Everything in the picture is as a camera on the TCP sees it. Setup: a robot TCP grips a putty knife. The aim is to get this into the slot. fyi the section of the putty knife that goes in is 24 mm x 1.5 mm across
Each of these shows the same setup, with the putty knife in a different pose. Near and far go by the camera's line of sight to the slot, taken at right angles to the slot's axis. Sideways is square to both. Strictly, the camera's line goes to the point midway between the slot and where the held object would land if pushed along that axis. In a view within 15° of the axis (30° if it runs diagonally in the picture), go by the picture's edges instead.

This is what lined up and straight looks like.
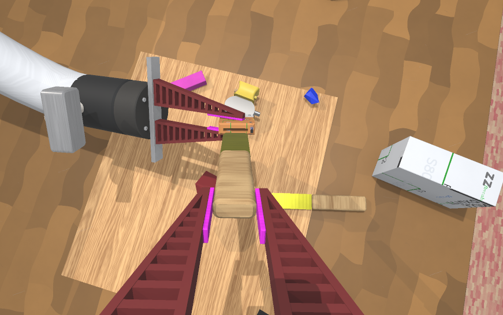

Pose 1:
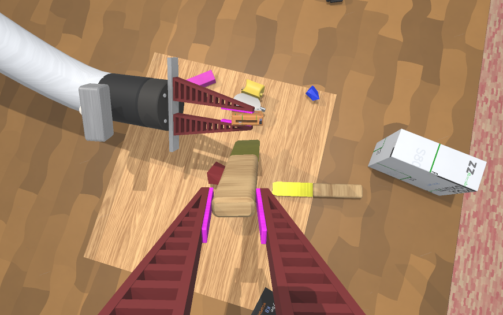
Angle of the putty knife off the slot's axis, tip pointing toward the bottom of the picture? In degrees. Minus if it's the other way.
+3.1

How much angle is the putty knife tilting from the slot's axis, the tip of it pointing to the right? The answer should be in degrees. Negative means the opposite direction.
+5.2

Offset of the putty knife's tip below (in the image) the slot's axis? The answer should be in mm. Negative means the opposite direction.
+5

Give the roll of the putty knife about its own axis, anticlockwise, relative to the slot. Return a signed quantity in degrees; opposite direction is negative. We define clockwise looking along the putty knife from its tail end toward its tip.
+4.5

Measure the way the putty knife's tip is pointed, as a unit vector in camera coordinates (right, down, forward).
[0.11, -0.31, 0.94]

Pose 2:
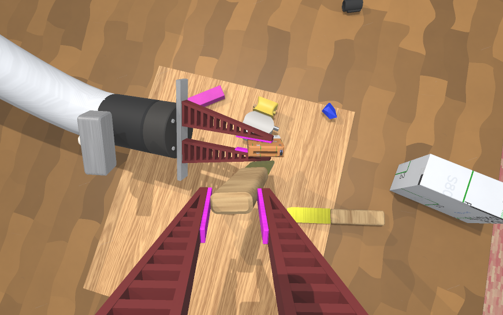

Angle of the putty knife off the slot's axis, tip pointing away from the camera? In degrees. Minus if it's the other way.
+14.7

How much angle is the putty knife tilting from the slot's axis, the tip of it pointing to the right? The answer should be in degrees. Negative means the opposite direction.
+8.0

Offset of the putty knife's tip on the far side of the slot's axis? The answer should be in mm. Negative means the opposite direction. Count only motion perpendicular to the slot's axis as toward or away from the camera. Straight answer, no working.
+2

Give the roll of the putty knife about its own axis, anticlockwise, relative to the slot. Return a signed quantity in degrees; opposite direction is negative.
+7.1

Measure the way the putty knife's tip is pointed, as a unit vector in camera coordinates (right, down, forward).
[0.22, -0.15, 0.96]

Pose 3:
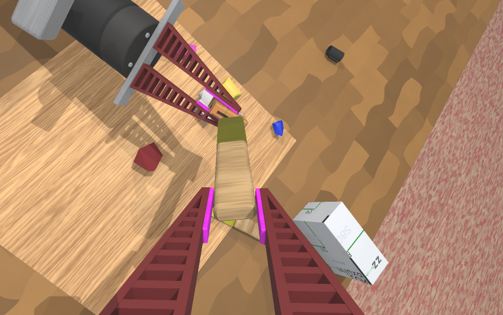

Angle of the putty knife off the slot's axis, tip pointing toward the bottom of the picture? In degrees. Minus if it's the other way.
-6.9

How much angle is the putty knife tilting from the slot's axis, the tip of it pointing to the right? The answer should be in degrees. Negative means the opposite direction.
+5.6

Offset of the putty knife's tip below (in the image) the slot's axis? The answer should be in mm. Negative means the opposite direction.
-1

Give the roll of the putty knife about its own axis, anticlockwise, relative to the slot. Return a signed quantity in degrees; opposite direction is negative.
+39.4

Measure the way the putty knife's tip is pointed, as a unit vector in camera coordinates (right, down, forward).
[-0.01, -0.47, 0.88]

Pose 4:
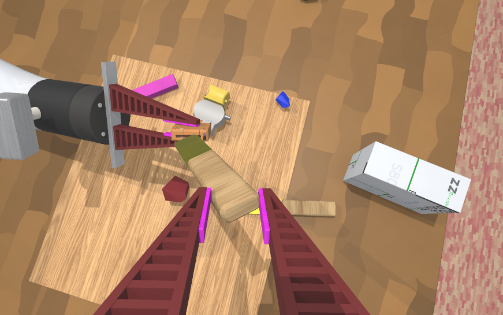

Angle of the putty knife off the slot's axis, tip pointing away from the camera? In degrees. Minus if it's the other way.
+12.3

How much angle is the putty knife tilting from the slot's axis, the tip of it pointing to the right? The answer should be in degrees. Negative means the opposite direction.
-17.1

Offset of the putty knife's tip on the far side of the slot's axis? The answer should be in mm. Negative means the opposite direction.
-1

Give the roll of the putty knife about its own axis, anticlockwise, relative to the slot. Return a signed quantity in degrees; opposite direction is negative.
+19.0

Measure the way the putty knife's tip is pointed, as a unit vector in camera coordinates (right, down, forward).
[-0.34, -0.32, 0.89]

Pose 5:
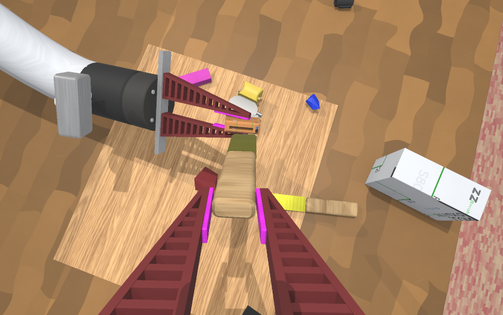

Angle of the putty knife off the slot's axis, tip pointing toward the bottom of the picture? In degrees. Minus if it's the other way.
+0.5

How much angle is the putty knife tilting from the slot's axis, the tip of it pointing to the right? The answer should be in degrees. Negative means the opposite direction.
+3.7

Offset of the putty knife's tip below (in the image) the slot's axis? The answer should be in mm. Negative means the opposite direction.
0

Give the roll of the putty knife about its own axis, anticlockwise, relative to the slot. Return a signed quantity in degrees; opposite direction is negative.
+4.7

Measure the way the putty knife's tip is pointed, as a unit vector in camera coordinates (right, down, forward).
[0.09, -0.35, 0.93]

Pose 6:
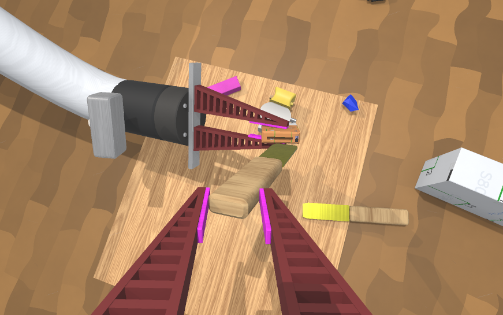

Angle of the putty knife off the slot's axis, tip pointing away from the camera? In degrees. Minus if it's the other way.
+8.7

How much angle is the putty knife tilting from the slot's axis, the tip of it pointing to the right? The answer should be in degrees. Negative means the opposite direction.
+15.3

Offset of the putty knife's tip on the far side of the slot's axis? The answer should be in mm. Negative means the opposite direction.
+6

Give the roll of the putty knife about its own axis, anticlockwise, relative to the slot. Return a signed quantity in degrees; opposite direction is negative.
0.0

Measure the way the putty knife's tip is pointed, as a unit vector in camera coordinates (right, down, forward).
[0.38, -0.27, 0.88]

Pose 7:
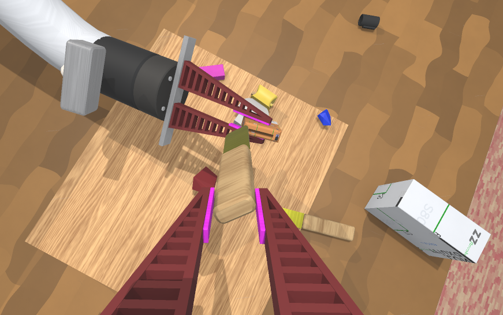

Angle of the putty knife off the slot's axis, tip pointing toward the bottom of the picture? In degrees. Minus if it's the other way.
-2.1

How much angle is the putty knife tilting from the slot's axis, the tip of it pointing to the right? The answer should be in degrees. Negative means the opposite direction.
+0.7

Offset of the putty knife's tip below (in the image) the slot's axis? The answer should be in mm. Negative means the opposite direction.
-4

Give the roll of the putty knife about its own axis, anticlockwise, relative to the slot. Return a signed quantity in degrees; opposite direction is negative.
+42.0

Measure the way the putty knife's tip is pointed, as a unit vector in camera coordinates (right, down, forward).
[0.03, -0.39, 0.92]
